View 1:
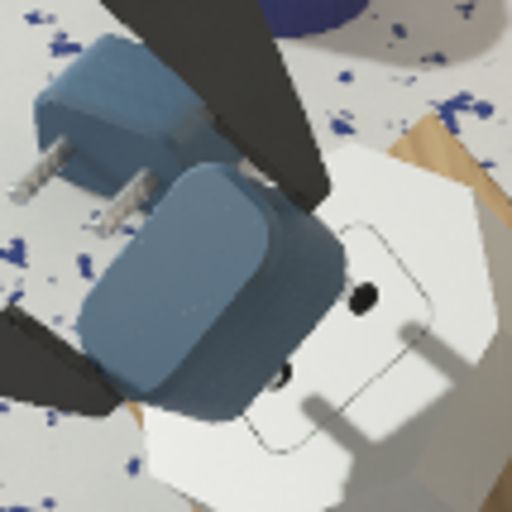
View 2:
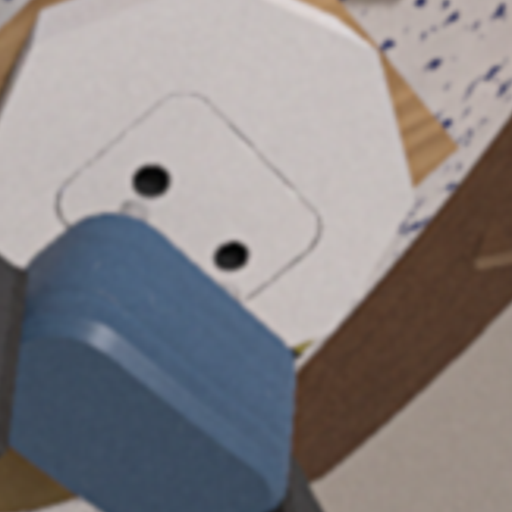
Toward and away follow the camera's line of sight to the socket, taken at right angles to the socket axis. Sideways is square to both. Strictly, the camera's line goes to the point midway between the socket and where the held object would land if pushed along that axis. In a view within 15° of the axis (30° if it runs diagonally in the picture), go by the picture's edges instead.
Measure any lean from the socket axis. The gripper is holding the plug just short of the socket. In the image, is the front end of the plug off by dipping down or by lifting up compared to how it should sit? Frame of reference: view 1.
up

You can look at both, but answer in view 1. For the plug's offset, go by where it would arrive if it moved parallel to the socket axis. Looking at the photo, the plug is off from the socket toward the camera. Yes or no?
Yes

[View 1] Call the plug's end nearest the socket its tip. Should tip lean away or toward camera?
toward

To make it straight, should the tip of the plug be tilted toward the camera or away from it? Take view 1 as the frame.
The tip should be tilted 11.8° toward the camera.

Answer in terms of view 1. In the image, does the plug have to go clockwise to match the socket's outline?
Yes.
